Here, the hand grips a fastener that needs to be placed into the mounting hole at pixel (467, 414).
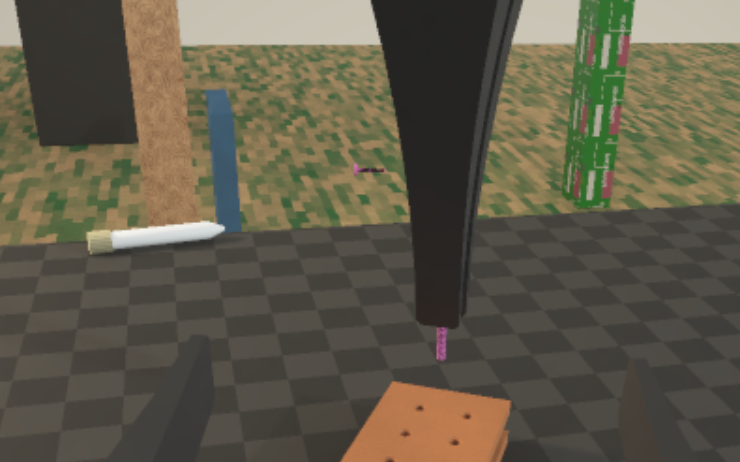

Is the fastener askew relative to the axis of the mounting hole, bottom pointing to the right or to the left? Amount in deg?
0°
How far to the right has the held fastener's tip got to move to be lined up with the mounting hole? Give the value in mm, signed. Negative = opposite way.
+9.5
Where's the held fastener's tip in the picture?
(440, 358)
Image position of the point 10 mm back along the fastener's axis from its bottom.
(441, 330)
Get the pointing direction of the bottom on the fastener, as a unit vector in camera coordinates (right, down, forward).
[-0.05, 0.89, 0.45]
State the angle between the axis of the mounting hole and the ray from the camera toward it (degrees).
58°
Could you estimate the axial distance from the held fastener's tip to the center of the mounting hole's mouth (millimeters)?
21.9 mm
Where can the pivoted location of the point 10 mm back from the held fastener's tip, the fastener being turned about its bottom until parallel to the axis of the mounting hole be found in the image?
(441, 330)
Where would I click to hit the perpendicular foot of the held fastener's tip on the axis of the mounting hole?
(470, 358)
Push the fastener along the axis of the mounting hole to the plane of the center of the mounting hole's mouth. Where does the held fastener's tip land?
(438, 415)
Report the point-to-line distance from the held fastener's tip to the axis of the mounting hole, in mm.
9.6 mm
